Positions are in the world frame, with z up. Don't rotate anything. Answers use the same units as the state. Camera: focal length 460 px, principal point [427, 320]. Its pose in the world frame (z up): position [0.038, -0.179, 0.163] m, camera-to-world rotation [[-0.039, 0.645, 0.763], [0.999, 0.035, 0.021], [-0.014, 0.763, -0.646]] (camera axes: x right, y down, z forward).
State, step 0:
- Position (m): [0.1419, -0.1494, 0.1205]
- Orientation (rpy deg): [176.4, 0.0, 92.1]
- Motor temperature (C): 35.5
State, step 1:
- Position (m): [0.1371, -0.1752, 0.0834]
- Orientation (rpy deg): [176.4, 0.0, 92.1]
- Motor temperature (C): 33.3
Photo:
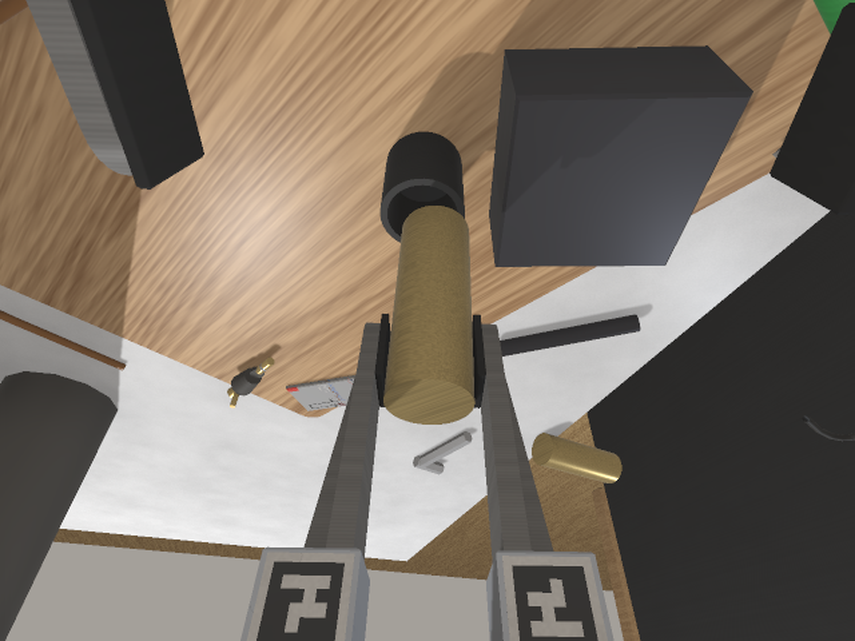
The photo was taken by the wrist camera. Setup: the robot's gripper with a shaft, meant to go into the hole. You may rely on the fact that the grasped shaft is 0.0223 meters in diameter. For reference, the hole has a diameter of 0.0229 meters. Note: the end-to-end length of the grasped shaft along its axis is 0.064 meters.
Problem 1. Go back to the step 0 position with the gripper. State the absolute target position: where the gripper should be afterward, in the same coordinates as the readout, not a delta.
[0.1419, -0.1494, 0.1205]

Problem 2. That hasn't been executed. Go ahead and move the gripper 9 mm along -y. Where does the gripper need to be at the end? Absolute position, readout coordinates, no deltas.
[0.1371, -0.1842, 0.0834]
